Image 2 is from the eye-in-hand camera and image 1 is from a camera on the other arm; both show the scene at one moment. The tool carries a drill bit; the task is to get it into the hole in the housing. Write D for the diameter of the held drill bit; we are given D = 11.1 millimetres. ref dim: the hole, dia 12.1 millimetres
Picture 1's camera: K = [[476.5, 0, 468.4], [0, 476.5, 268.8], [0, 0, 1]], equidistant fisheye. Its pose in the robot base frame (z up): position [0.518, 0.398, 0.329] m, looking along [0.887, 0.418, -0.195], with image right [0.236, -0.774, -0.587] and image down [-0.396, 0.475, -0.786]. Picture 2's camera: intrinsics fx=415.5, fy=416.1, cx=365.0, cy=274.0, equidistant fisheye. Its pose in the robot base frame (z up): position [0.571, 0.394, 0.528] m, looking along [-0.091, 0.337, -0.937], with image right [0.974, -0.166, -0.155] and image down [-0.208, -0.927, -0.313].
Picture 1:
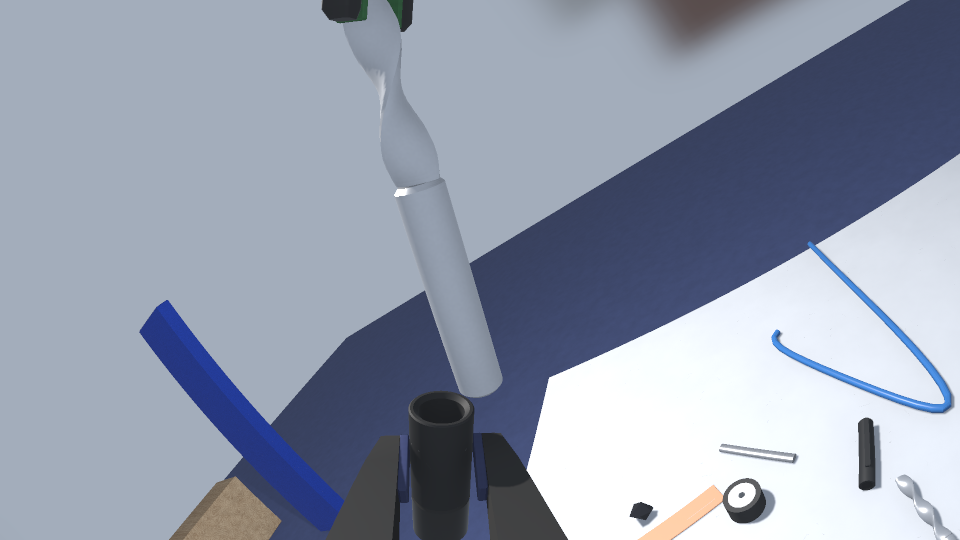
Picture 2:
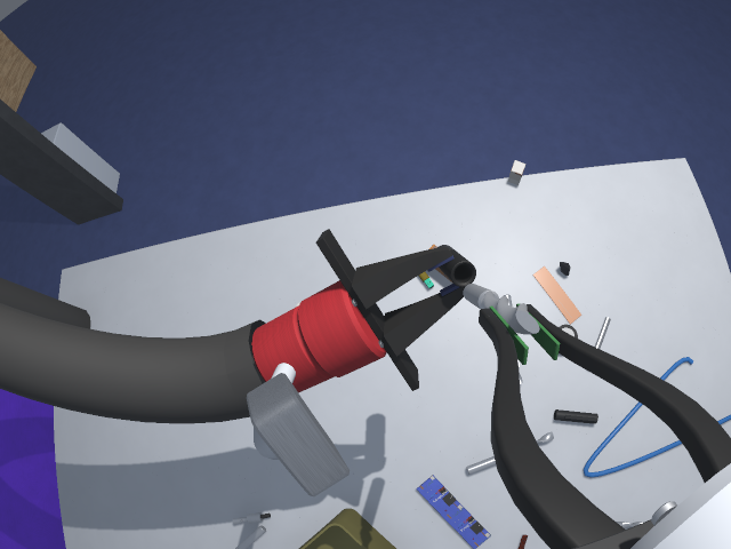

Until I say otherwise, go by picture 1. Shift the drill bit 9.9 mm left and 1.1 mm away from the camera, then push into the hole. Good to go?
Not yet. Tilt the drill bit's tail end 18° right and 3° away from the camera, pivoting on its leading end. Then make that move, and slide it straight in.
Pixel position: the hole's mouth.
(441, 407)
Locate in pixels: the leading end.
(481, 386)
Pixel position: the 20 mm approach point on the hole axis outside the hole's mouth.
(442, 337)
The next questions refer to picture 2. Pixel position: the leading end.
(471, 292)
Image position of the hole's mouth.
(463, 274)
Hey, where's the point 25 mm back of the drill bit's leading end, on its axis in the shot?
(479, 296)
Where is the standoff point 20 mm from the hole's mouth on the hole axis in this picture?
(474, 284)
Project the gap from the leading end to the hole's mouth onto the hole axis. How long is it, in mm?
7.3 mm
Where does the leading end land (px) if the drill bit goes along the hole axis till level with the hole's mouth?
(467, 288)
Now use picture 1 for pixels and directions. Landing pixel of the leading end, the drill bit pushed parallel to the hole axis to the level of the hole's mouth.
(480, 411)
